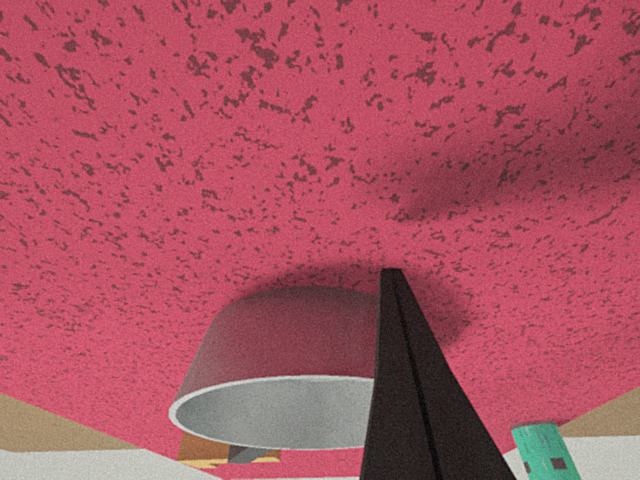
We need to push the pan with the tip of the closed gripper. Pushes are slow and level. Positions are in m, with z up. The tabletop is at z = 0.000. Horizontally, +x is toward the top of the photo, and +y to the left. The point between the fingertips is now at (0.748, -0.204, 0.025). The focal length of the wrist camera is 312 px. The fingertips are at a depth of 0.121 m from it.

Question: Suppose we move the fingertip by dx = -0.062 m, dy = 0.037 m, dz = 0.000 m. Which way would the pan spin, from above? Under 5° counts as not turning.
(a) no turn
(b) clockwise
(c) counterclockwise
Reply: c

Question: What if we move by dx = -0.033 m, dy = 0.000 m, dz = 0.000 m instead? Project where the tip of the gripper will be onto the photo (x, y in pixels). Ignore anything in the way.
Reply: (378, 314)

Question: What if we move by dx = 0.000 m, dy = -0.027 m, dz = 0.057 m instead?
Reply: (527, 446)

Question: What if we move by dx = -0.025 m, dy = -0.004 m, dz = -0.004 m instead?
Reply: (388, 297)

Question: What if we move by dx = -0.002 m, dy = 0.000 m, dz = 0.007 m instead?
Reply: (391, 288)

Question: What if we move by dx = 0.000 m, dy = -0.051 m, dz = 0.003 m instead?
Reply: (525, 277)
